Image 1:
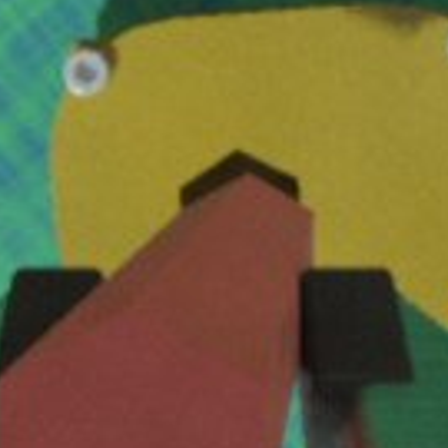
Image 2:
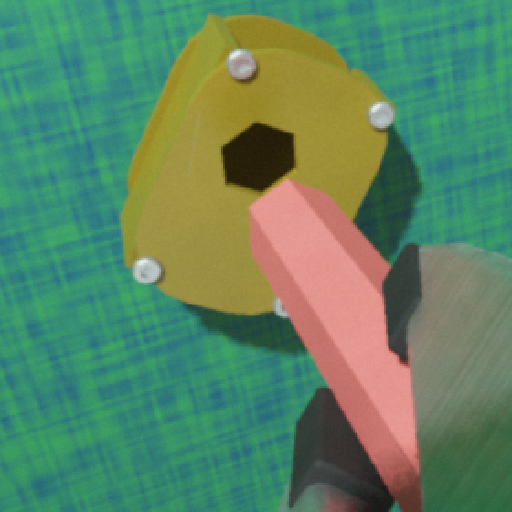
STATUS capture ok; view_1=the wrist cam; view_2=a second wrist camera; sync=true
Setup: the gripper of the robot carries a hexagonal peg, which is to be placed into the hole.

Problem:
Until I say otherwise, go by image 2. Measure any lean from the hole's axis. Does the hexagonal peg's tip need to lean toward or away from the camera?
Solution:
It needs to lean toward the camera.

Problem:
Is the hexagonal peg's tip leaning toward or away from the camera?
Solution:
It's leaning away from the camera.

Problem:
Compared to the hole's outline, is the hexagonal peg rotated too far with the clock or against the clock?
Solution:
with

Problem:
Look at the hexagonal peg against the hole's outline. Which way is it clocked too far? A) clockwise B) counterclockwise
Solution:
A

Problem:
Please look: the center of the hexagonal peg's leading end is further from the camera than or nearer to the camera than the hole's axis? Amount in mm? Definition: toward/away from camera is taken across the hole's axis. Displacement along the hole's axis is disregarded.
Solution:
further, 0.2 mm
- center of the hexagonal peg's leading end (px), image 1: (247, 249)
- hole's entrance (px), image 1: (241, 218)
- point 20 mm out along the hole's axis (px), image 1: (245, 243)
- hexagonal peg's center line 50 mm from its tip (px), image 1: (201, 331)
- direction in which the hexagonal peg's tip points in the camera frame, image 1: [0.10, -0.11, 0.99]
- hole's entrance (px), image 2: (260, 160)
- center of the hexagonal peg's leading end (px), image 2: (289, 222)
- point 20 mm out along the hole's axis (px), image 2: (282, 208)
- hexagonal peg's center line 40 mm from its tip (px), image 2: (379, 348)
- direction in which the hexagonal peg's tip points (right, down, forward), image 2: [-0.36, -0.27, 0.89]
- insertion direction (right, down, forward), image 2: [-0.29, -0.34, 0.89]
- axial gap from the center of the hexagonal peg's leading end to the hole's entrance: 24.8 mm
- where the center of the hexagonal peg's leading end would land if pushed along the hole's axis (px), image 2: (260, 160)
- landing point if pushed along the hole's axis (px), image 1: (242, 217)
